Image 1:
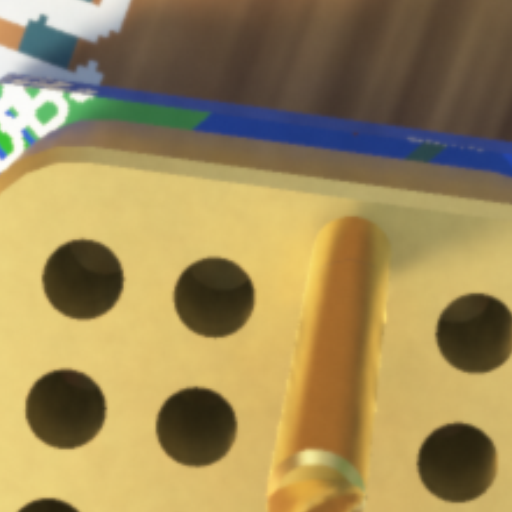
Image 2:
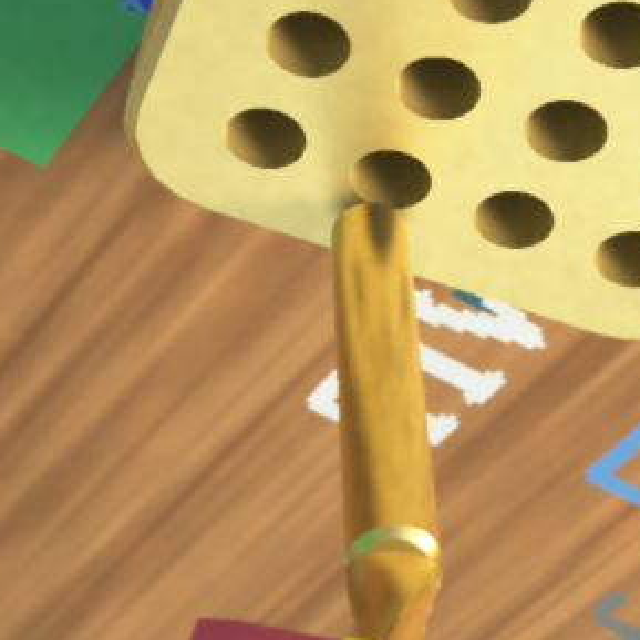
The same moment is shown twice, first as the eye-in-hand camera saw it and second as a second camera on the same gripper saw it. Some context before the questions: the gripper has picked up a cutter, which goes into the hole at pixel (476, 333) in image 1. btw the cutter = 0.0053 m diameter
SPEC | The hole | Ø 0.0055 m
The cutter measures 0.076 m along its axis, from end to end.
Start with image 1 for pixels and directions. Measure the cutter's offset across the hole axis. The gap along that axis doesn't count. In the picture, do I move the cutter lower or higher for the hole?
Move it lower in the picture.
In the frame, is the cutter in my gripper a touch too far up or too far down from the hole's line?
up
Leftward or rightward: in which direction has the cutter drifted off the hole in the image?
Leftward
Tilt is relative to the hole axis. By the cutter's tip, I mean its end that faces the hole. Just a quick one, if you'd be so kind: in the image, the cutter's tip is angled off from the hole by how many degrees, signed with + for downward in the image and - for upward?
-14°
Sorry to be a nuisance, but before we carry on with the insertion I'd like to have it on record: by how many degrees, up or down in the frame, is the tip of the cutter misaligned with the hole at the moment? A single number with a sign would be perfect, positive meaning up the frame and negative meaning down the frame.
+14°
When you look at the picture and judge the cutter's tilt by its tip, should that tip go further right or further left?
The tip should go further left.
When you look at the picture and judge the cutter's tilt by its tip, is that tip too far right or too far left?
The tip is too far right.
